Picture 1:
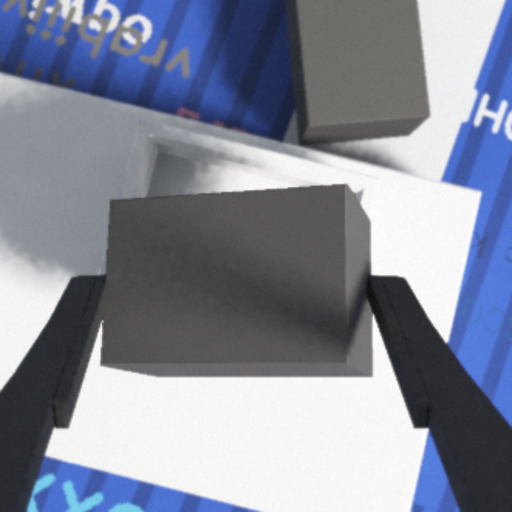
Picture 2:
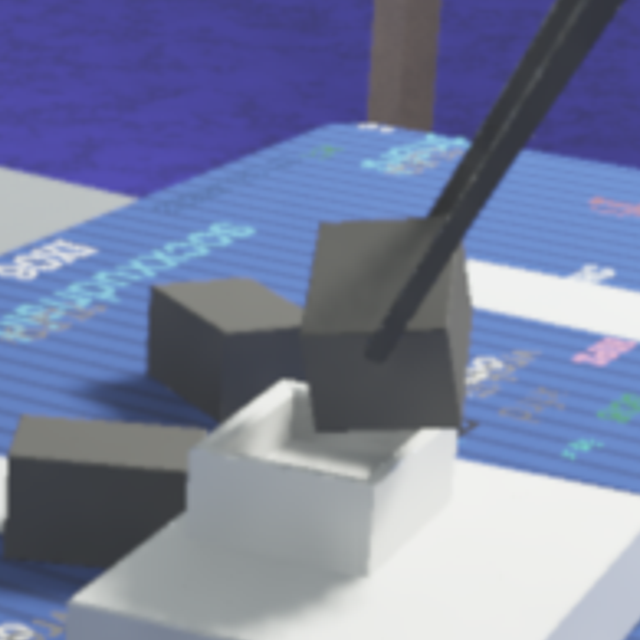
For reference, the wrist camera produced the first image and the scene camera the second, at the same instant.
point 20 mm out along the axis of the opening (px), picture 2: (332, 338)
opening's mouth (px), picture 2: (326, 430)
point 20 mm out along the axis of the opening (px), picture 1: (238, 229)
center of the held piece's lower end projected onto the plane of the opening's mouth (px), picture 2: (392, 430)
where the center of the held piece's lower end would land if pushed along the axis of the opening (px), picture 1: (259, 300)
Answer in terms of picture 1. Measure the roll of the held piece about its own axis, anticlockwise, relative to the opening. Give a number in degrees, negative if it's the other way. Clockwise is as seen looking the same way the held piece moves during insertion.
+14
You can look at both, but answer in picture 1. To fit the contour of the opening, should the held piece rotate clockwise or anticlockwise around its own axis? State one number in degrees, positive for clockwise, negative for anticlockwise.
+14
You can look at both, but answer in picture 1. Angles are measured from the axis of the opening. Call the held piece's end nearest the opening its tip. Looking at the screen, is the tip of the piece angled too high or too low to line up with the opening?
Too low
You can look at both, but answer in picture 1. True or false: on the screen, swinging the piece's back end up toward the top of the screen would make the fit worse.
True
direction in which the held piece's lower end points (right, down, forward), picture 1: [0.31, 0.25, 0.92]
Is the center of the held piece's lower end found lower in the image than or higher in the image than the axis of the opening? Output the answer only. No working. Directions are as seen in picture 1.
lower
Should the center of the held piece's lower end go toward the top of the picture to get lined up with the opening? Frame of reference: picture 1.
yes
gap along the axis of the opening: 12.8 mm
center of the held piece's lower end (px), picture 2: (396, 371)
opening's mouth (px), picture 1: (237, 237)
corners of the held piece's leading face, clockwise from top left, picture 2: (336, 317), (471, 312), (460, 429), (317, 433)
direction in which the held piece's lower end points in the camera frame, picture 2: [0.25, 0.86, 0.44]
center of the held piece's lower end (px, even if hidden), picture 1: (261, 300)
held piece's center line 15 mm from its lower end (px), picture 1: (237, 286)
